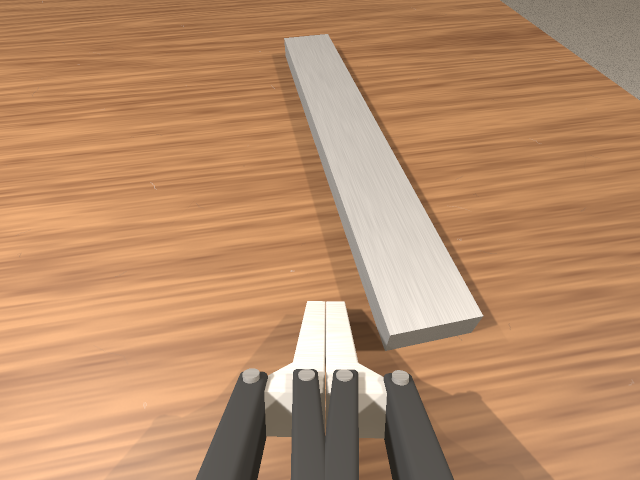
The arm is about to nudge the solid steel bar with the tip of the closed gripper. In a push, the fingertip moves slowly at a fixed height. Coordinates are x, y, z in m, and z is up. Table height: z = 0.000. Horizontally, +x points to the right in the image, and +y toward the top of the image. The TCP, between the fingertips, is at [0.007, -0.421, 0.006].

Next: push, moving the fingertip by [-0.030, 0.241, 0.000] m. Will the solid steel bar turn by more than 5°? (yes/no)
no

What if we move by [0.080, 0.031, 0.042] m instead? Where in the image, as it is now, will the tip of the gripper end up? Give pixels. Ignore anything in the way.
[534, 190]

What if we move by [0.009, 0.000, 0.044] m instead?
[355, 252]

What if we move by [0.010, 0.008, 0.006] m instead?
[349, 292]

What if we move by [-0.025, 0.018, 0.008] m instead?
[268, 269]

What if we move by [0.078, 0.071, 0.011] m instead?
[474, 182]
